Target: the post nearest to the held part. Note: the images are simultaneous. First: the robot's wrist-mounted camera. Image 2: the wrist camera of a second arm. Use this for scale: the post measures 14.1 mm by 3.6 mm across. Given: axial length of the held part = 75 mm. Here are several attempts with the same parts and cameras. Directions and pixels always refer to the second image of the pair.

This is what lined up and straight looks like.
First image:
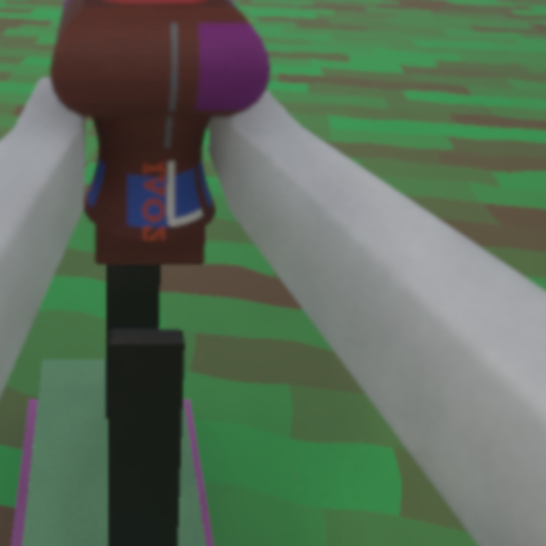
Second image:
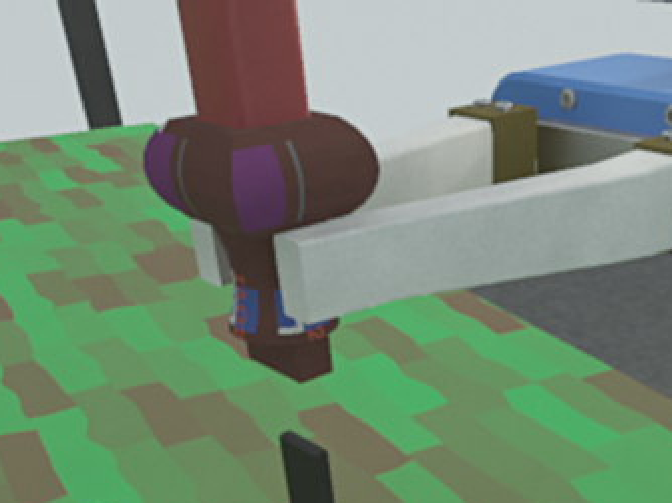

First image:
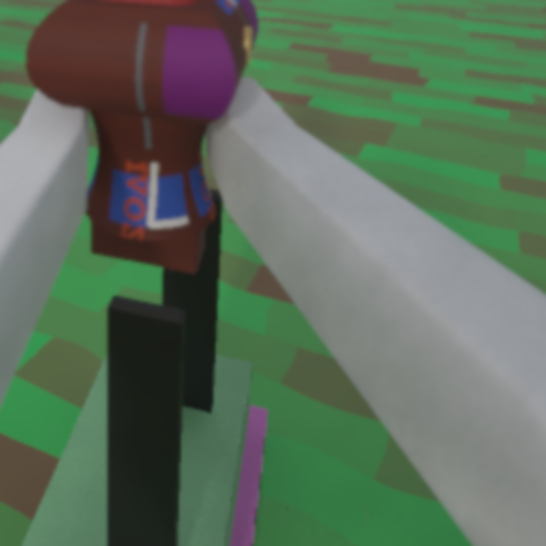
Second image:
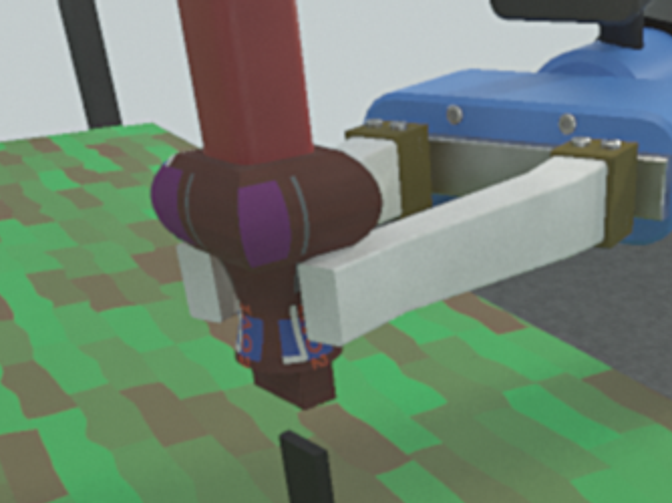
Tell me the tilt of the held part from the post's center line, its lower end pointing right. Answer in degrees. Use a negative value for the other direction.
0

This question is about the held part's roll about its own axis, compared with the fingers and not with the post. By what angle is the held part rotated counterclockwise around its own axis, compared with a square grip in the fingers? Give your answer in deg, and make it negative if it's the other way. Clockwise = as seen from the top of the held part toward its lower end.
-19

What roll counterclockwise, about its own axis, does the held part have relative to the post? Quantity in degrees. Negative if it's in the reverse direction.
0
